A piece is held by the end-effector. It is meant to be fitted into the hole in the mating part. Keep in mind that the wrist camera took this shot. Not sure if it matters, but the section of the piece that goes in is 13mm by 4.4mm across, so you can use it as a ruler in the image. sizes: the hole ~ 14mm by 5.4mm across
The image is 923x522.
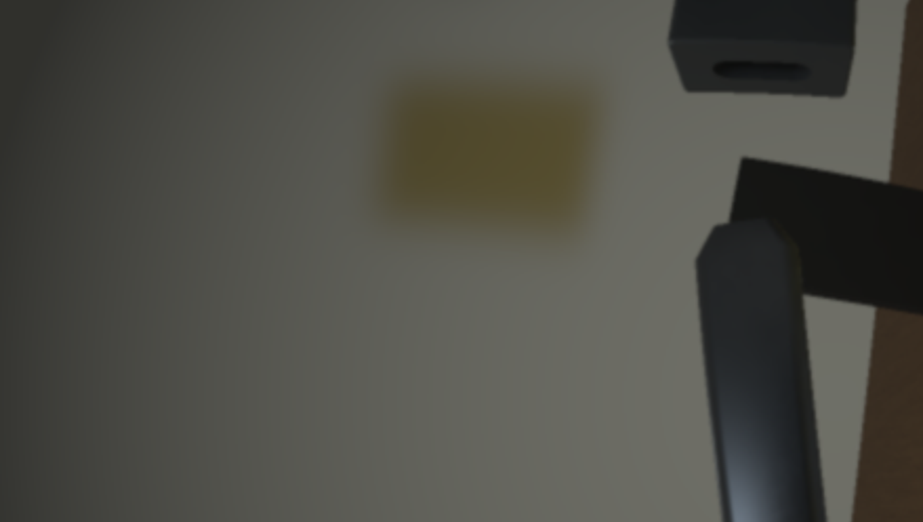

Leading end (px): (743, 223)
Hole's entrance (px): (761, 70)
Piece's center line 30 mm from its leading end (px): (767, 466)
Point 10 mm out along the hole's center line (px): (755, 134)
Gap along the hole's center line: 23.9 mm
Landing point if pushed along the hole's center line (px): (758, 56)
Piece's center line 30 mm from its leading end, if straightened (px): (730, 466)
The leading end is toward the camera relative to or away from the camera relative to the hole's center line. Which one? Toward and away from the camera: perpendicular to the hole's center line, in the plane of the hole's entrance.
Toward
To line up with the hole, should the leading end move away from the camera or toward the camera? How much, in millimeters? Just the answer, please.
Away, 4.2 mm
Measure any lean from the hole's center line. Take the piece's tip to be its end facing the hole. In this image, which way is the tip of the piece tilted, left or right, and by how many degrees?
Left, 8.6 degrees
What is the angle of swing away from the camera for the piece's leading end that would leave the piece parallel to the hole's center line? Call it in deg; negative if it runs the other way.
-2.0
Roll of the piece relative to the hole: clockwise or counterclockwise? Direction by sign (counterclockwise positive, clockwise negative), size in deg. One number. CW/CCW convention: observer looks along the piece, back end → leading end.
5.4
